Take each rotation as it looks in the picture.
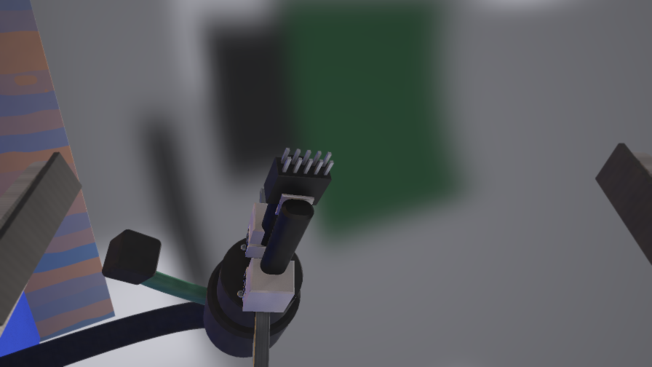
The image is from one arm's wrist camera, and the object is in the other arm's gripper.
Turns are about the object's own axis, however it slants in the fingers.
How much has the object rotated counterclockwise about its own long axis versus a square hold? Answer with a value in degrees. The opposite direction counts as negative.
7
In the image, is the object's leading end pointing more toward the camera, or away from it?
toward
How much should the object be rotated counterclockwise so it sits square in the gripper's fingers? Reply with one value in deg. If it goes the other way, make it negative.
-7
